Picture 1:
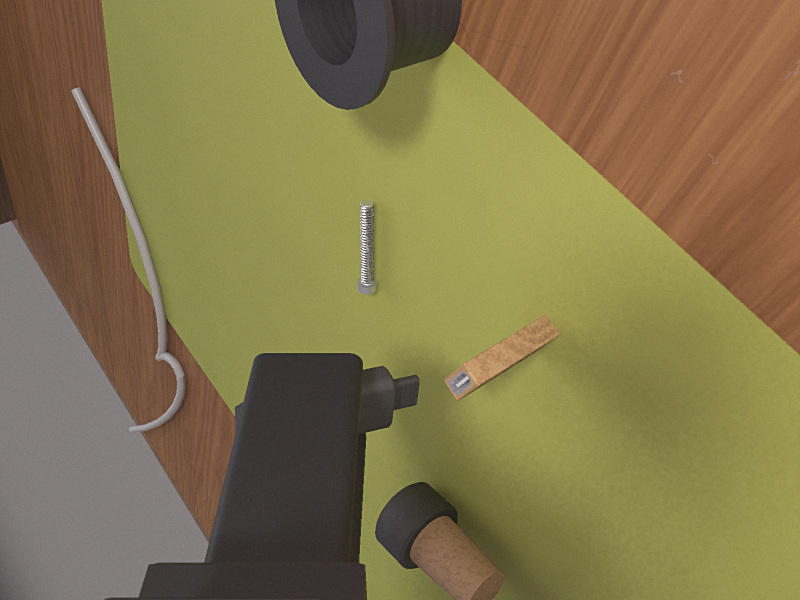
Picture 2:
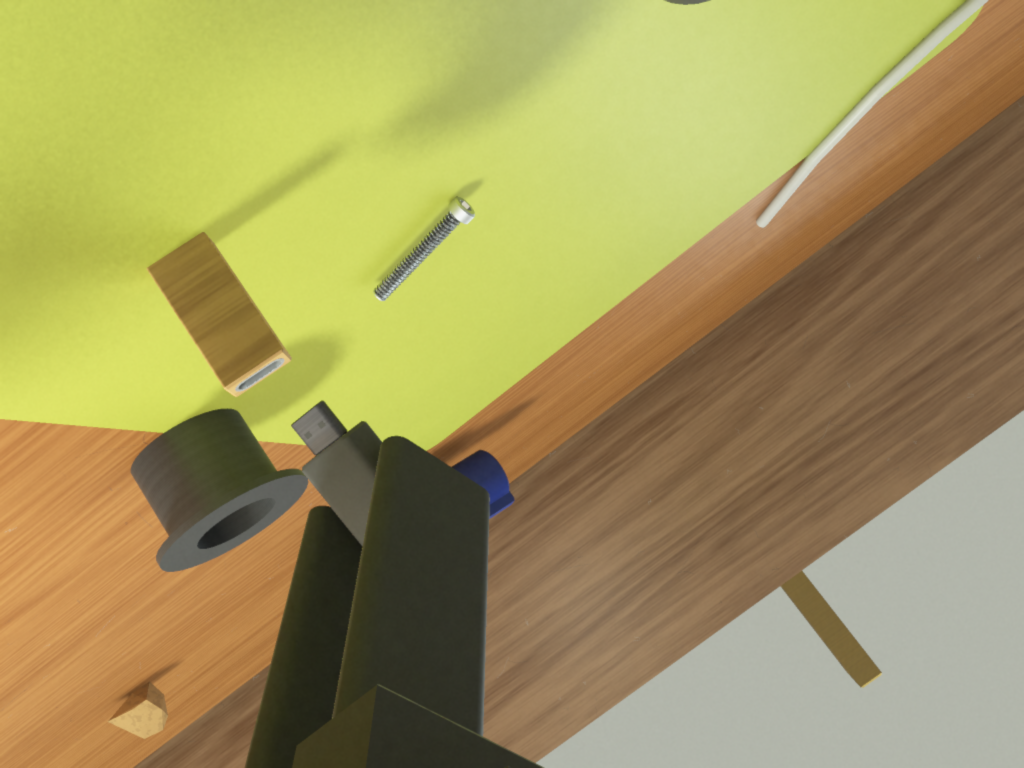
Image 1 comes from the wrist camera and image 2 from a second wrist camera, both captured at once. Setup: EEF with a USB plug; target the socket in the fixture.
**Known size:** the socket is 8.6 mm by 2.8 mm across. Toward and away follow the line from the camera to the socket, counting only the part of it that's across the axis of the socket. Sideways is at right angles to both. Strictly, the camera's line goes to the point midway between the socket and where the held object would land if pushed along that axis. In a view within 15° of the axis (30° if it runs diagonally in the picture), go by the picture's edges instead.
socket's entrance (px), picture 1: [460, 383]
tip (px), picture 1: [416, 389]
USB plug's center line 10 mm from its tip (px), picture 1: [375, 399]
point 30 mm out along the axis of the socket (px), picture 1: [353, 448]
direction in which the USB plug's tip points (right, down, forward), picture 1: [0.91, -0.15, 0.38]
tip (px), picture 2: [306, 412]
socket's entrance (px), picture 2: [259, 374]
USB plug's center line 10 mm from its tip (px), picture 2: [342, 457]
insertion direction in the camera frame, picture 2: [-0.58, -0.78, 0.22]
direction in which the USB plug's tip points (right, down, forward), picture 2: [-0.61, -0.79, -0.08]
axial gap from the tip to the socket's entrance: 9 mm
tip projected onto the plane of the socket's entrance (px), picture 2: [279, 372]
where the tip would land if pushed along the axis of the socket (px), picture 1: [445, 372]
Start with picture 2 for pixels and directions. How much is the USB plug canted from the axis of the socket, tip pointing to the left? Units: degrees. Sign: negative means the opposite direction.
5
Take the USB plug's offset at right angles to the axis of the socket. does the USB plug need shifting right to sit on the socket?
no
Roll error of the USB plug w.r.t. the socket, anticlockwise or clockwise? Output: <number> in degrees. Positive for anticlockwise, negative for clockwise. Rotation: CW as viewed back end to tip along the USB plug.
34
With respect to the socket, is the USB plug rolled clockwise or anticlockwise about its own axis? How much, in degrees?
34° anticlockwise
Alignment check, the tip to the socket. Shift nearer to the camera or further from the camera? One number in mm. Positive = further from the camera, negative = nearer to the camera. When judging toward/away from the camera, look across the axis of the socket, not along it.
-4
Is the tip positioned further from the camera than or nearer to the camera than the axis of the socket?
further
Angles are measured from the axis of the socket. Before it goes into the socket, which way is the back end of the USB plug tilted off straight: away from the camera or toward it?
The back end is tilted 17° away from the camera.
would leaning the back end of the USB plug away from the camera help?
no
